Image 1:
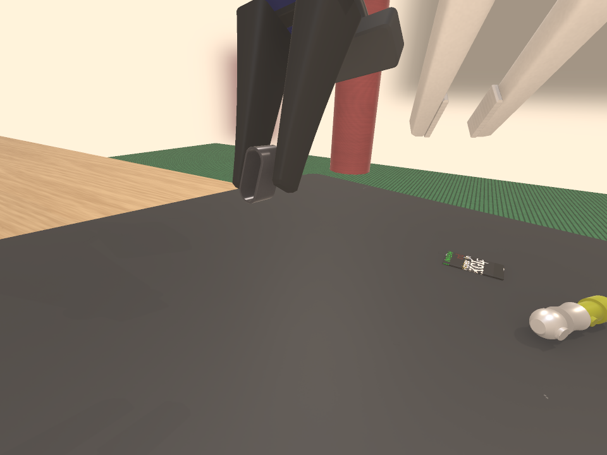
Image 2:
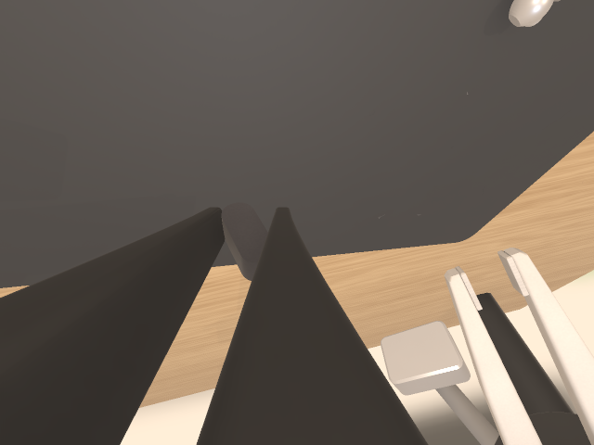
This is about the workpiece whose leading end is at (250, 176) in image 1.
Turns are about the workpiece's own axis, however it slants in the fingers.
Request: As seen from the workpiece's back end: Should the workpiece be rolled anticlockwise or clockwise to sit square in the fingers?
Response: Clockwise

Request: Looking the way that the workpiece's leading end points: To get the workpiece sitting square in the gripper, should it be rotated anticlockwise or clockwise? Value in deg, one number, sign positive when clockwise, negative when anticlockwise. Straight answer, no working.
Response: 30
